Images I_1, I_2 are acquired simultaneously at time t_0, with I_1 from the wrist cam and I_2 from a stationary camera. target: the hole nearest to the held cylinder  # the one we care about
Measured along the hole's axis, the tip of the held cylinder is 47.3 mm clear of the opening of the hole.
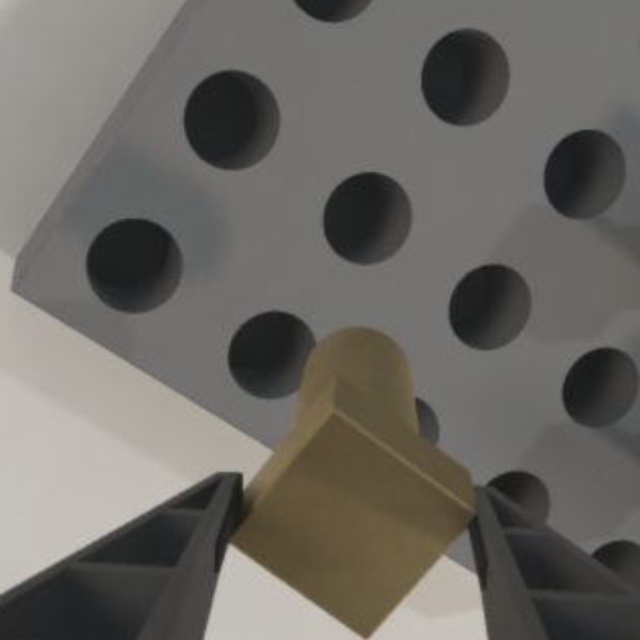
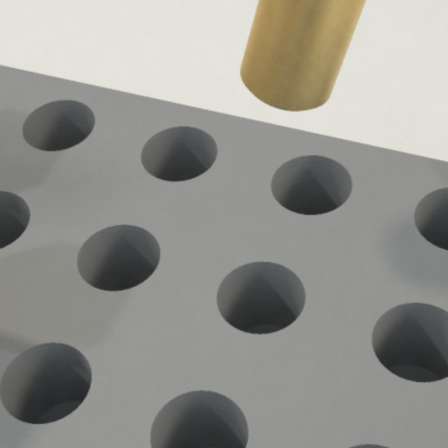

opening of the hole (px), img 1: (273, 355)
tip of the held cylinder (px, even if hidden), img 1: (357, 376)
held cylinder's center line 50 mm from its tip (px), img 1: (353, 456)
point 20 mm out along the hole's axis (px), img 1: (289, 376)
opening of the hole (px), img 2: (311, 184)
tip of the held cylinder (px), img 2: (283, 86)
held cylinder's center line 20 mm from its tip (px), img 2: (305, 19)
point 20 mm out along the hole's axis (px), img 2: (311, 136)
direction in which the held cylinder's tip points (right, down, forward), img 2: [-0.20, 0.67, 0.71]
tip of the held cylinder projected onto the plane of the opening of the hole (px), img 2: (288, 208)
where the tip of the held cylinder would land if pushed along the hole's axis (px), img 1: (307, 327)

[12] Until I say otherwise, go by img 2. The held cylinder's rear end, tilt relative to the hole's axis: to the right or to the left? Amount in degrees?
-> right, 16.3°

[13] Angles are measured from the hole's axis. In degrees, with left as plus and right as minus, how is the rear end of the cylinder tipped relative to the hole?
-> -16.3°

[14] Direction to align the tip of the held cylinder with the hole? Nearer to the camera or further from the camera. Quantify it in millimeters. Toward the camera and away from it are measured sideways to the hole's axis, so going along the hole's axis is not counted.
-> further, 9.5 mm

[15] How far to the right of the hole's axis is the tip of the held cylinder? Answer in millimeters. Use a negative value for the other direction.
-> -7.0

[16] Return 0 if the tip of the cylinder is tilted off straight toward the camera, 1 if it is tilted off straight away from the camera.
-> 0

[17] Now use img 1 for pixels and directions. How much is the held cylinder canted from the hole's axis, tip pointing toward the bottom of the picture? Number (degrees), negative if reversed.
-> -0.1
